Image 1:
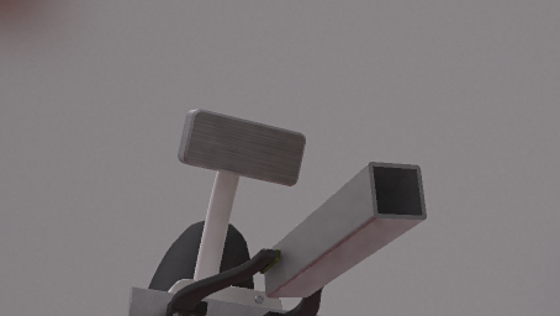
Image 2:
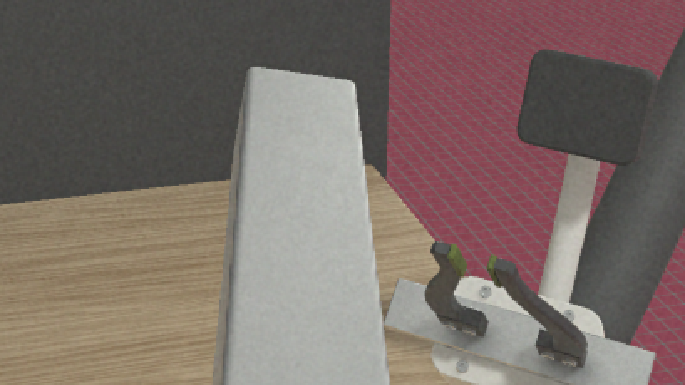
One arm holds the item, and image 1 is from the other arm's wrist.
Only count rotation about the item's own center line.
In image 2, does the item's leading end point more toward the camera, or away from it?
away
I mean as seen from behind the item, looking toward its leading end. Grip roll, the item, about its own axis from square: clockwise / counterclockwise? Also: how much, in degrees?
clockwise, 9°
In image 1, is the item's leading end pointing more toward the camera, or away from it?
toward
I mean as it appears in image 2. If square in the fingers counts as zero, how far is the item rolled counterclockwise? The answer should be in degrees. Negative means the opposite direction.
-9
